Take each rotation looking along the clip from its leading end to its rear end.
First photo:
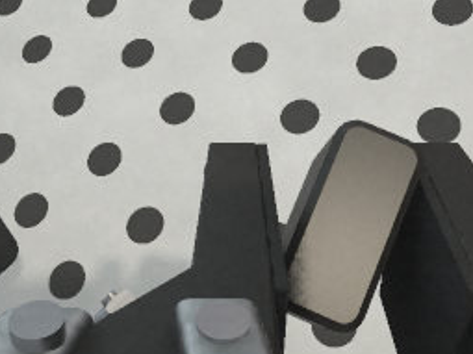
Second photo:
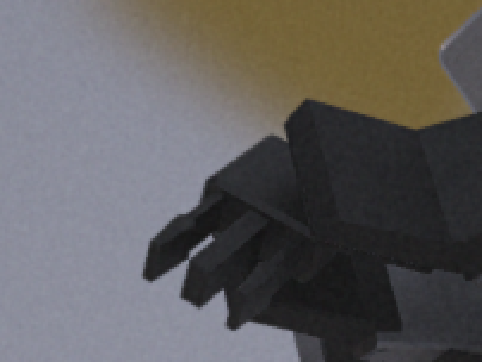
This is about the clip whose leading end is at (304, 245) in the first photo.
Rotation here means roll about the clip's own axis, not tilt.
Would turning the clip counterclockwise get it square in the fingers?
no
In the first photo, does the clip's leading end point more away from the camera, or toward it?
away
